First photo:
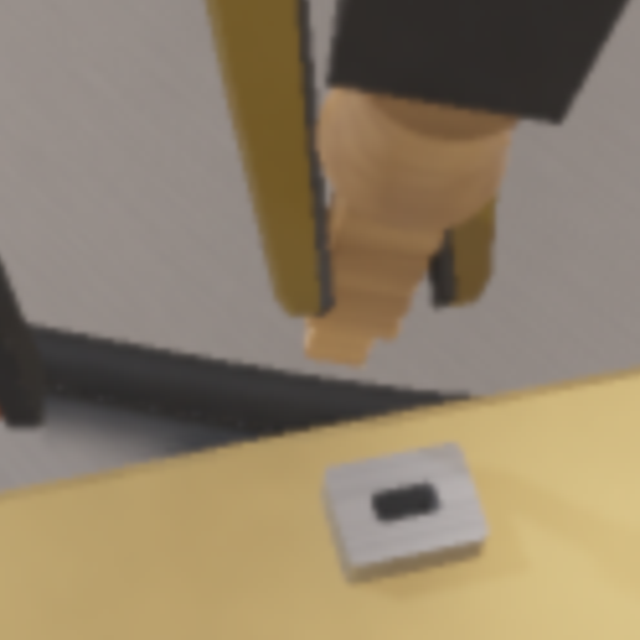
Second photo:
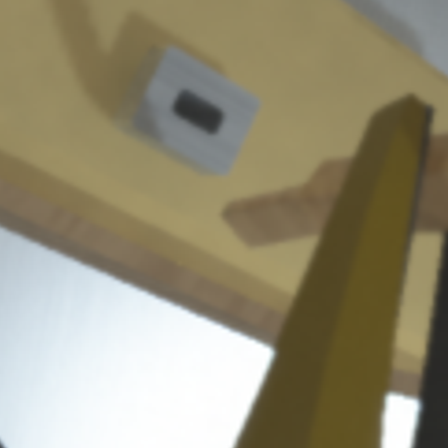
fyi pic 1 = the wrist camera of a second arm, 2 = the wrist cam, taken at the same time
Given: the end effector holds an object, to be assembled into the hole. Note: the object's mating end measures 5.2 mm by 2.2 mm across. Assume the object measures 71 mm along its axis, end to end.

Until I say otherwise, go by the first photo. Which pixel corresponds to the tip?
(334, 350)
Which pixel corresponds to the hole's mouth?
(406, 502)
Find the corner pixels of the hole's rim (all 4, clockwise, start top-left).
(368, 493), (434, 480), (444, 511), (377, 524)
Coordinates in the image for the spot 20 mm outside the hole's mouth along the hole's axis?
(440, 384)
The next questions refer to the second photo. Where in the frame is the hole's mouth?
(198, 112)
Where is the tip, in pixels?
(240, 225)
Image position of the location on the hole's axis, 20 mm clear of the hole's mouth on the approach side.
(310, 110)
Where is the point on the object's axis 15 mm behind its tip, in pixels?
(346, 202)
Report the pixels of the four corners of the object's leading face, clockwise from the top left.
(230, 198), (261, 235), (250, 251), (217, 214)
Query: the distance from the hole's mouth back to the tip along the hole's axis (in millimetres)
9.5
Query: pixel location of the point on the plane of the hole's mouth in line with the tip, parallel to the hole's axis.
(190, 220)
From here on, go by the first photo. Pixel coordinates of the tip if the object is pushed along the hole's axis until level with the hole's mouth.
(324, 407)
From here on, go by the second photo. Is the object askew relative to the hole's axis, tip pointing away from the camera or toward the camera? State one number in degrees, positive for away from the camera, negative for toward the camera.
-8
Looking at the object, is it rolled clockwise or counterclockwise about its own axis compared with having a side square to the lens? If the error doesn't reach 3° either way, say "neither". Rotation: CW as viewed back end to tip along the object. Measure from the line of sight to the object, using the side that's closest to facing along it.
Counterclockwise
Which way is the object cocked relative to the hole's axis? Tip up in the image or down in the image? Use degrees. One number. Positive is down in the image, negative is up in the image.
11
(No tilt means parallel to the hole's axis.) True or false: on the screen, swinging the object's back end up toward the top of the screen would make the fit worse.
True
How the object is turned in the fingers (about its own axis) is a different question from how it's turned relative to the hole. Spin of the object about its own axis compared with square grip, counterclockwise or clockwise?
Clockwise
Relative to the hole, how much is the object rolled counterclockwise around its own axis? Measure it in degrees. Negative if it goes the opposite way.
-21
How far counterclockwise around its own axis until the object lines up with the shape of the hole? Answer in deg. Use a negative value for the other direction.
21
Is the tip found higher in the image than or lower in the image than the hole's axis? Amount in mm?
11.3 mm lower
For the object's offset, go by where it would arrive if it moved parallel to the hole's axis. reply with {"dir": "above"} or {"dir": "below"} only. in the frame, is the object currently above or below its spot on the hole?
{"dir": "below"}
